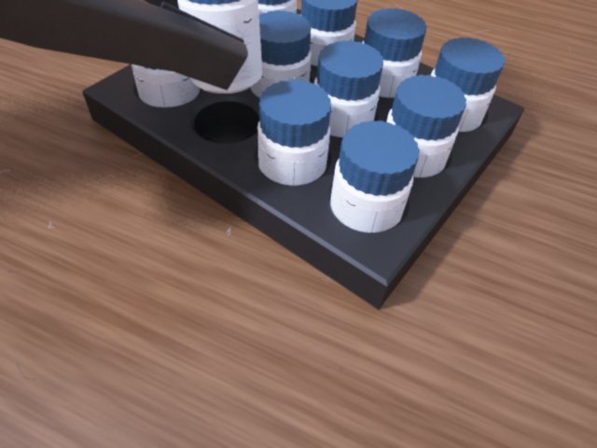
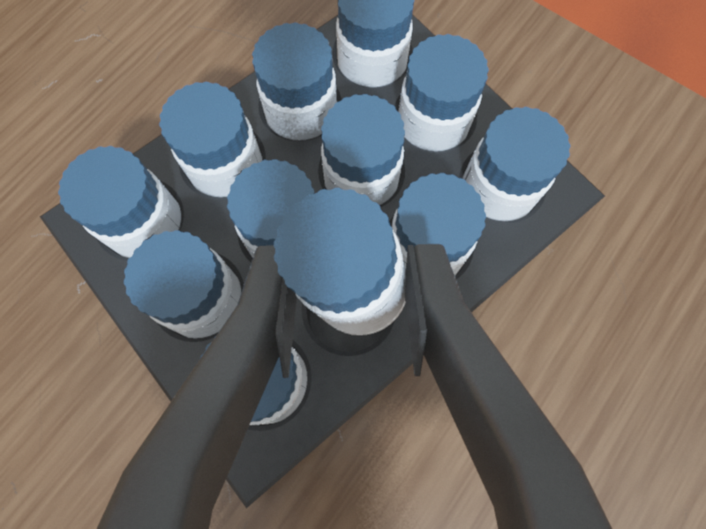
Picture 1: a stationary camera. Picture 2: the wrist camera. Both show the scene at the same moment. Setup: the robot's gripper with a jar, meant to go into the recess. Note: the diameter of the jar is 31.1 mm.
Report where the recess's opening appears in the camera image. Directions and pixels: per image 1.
(226, 118)
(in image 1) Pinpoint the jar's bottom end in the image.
(227, 78)
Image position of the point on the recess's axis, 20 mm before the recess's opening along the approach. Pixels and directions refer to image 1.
(223, 83)
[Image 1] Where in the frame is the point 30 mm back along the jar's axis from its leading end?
(219, 8)
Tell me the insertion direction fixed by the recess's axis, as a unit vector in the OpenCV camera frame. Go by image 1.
[-0.05, 0.62, 0.78]
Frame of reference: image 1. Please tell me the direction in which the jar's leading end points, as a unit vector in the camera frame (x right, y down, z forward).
[0.00, 0.73, 0.68]
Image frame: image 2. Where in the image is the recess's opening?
(348, 308)
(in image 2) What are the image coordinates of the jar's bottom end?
(361, 288)
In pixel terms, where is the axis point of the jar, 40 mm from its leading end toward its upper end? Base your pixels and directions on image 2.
(339, 254)
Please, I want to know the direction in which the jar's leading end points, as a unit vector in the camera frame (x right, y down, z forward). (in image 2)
[0.16, 0.27, 0.95]
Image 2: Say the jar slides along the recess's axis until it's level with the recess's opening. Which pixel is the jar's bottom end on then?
(360, 305)
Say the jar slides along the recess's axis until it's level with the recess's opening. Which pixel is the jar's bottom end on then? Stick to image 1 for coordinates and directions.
(230, 124)
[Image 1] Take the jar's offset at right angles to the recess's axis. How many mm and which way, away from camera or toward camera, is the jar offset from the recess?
4.1 mm toward the camera.
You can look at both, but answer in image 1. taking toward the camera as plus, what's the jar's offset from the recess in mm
+4.1 mm
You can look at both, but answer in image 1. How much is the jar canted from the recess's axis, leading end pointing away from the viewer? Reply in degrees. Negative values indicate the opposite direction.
-9
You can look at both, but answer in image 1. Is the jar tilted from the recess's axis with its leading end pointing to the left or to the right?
right
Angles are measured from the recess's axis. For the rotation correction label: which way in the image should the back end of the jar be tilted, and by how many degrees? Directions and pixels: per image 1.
Right, 2°
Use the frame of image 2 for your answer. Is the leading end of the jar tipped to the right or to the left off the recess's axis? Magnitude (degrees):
right, 9°
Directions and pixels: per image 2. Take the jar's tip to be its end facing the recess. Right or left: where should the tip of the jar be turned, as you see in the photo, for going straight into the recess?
left
